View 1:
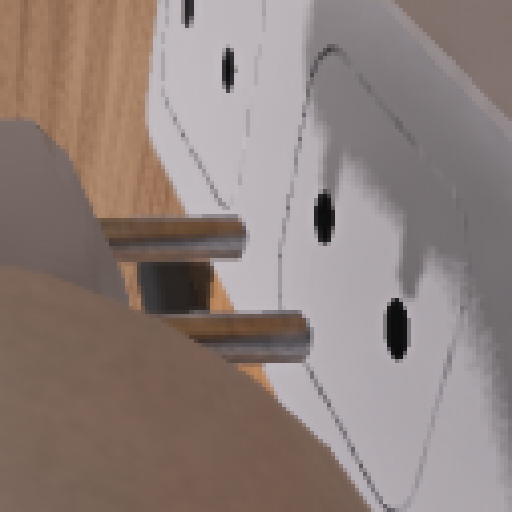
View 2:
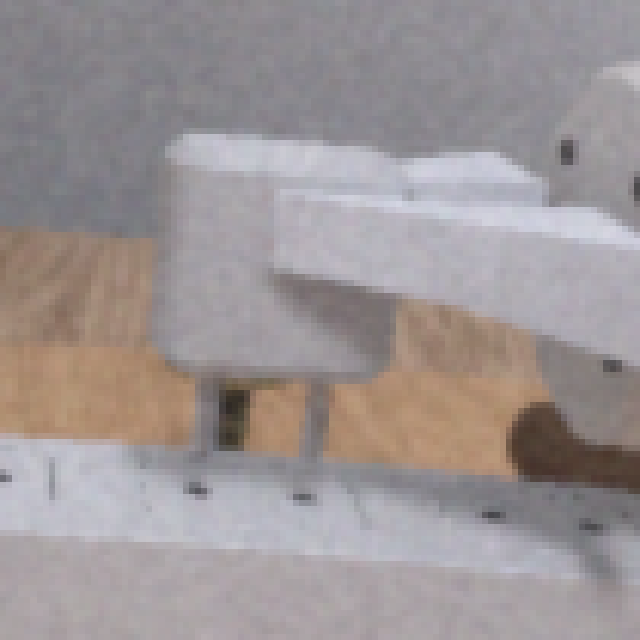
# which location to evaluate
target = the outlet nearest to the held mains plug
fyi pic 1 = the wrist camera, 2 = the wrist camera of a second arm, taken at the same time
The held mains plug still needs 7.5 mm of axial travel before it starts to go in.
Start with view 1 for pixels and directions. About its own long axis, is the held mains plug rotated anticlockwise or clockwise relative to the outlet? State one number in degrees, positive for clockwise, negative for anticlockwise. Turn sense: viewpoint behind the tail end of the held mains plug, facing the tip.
-4
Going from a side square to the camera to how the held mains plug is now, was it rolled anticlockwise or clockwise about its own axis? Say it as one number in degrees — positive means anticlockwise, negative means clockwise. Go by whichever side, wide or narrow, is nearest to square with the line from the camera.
-28
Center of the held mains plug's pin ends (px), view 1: (271, 283)
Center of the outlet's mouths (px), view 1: (358, 270)
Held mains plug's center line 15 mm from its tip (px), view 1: (102, 288)
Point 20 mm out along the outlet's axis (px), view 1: (131, 276)
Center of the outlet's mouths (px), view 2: (251, 494)
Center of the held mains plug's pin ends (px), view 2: (256, 456)
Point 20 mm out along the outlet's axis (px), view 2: (263, 385)
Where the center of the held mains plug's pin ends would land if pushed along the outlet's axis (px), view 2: (252, 496)
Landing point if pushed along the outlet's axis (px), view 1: (356, 281)
